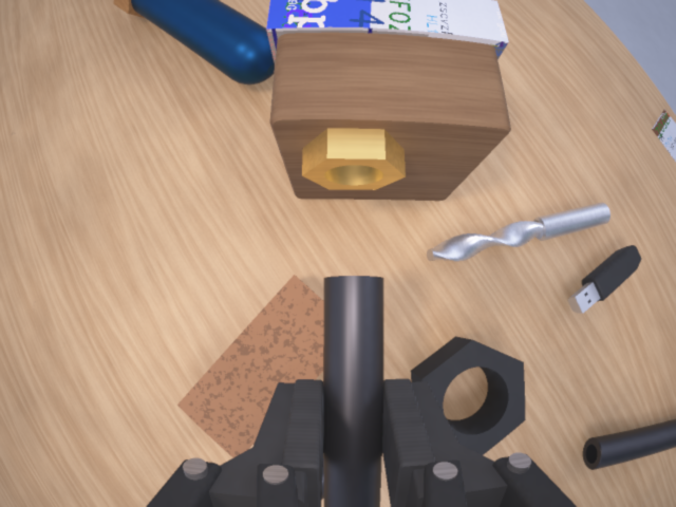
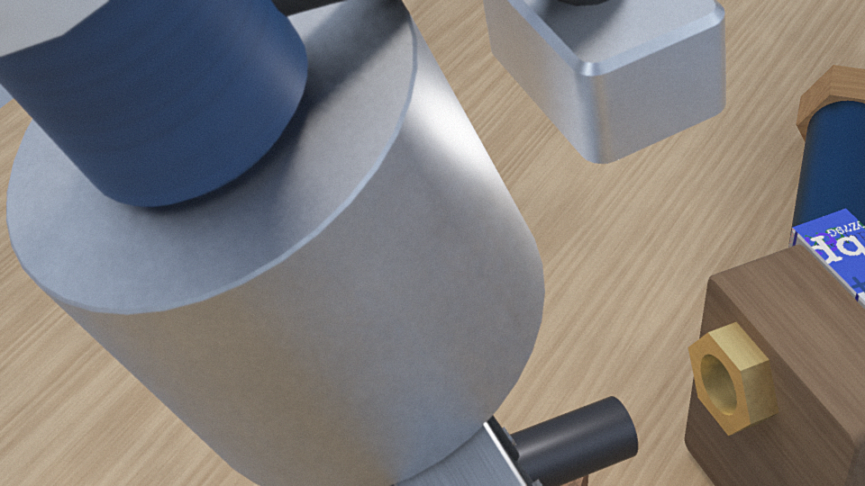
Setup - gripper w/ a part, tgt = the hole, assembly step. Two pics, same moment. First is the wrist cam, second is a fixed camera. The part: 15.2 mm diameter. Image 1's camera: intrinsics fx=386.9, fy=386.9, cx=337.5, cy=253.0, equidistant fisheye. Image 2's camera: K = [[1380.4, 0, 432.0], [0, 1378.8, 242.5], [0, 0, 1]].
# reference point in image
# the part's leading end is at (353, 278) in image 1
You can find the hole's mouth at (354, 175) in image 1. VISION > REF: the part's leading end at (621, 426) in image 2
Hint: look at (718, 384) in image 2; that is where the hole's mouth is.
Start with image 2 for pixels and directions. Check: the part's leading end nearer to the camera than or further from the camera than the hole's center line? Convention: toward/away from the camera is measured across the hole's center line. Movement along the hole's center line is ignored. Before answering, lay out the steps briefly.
Image 2: tip at (621, 426), hole at (718, 384)
Image 1: tip at (353, 278), hole at (354, 175)
Let g be the gap along the axis, d the offset away from image 2's camera, and s the offset downward in image 2
s ≈ 0.9 mm
In image 2 it looks 24.7 mm out along the axis: 0.9 g + 0.43 d = 24.7
In image 1 it looks -0.1 mm across the axis (right is positive): -0.61 d + 0.79 s = -0.1
Solving: g = 26.8 mm, d = 1.3 mm
Final answer: further
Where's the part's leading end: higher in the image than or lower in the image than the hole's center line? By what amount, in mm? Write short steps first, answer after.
Tip at (621, 426), hole at (718, 384)
Gap along the axis ≈ 26.7 mm
Pushed straight in, it lands at (717, 389)
Its miss has a component of 3.9 px toward the bottom of the picture
Scale that way ≈ 4.19 px/mm
Offset = 3.9 / 4.19 = 0.9 mm
Final answer: lower, 0.9 mm
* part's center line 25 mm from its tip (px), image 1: (353, 376)
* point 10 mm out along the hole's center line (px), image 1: (354, 212)
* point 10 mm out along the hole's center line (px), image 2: (682, 398)
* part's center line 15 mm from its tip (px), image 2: (565, 448)
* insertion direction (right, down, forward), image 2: [0.91, -0.30, 0.29]
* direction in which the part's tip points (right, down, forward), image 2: [0.91, -0.30, 0.29]
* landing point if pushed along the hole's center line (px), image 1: (353, 178)
